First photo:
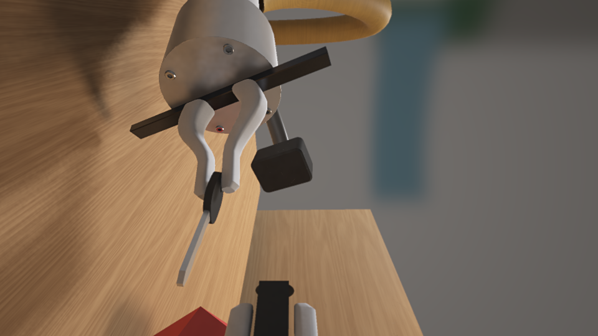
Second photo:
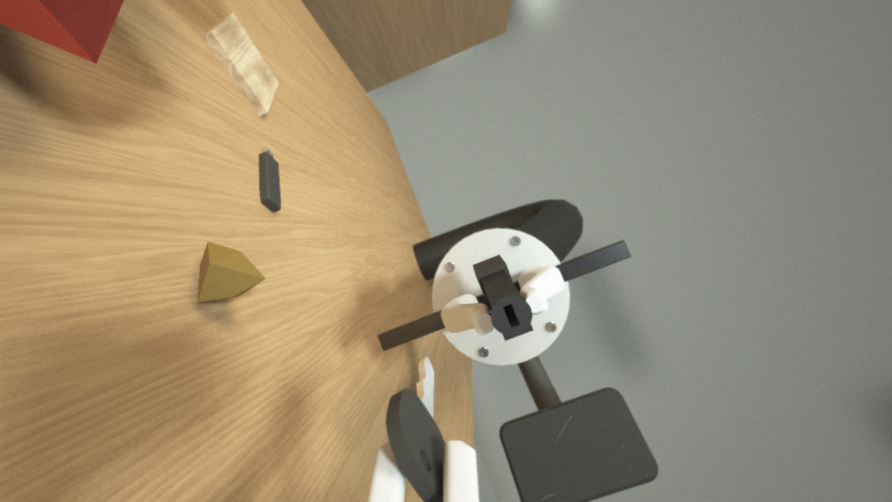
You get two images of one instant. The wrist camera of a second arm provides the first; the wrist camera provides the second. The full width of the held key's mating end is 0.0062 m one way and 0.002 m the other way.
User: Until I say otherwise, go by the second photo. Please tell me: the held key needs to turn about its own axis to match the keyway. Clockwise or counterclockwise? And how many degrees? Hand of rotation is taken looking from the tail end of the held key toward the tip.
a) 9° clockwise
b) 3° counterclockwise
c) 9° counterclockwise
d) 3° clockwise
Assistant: a
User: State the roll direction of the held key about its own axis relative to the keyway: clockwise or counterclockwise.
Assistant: Counterclockwise
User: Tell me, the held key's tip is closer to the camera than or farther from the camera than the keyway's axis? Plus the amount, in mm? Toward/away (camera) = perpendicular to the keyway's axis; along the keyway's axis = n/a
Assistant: Farther, 11 mm
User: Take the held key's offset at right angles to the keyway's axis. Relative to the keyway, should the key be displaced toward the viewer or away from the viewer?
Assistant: Toward the viewer
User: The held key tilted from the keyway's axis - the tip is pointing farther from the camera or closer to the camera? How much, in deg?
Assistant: Farther, 1°
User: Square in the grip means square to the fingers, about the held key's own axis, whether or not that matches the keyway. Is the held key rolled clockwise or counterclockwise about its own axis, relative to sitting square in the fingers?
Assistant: Counterclockwise
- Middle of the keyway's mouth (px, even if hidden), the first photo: (274, 291)
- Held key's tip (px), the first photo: (179, 285)
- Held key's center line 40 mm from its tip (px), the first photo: (216, 192)
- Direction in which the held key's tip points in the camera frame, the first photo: [-0.03, 0.62, -0.78]
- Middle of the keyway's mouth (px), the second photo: (511, 315)
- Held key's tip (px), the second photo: (425, 360)
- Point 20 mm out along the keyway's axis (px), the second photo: (525, 344)
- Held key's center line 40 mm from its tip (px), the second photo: (419, 452)
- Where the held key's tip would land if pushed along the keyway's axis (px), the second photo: (425, 360)
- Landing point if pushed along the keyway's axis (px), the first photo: (179, 285)
